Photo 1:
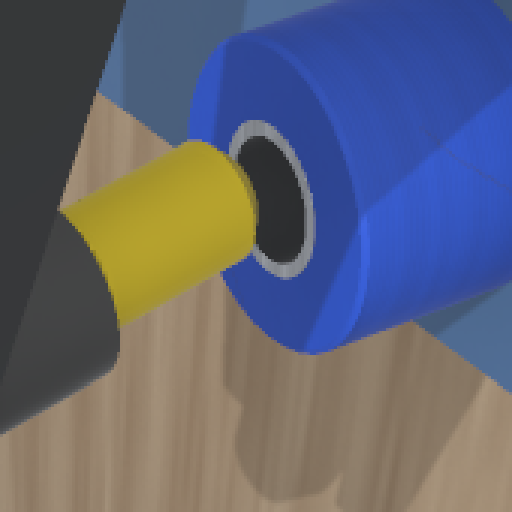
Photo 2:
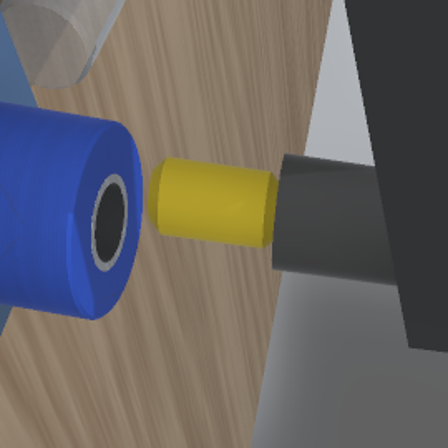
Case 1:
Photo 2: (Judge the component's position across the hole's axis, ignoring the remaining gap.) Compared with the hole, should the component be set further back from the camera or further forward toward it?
Further back
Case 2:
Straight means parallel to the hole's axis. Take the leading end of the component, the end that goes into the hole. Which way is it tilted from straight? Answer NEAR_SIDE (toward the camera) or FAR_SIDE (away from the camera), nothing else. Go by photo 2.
NEAR_SIDE
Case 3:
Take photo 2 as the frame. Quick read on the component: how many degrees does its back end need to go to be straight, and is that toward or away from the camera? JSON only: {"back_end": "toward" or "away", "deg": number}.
{"back_end": "toward", "deg": 9}
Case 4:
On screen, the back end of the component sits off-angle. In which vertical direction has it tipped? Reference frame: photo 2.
Up
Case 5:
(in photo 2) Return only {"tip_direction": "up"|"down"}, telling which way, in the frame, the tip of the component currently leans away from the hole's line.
{"tip_direction": "down"}
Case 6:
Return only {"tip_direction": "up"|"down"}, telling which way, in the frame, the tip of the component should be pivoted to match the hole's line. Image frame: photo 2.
{"tip_direction": "up"}
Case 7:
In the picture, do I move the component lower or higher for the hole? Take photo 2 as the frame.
Move it lower in the picture.
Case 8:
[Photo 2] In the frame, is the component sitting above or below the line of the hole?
Above
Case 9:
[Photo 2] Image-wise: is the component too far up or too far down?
Too far up
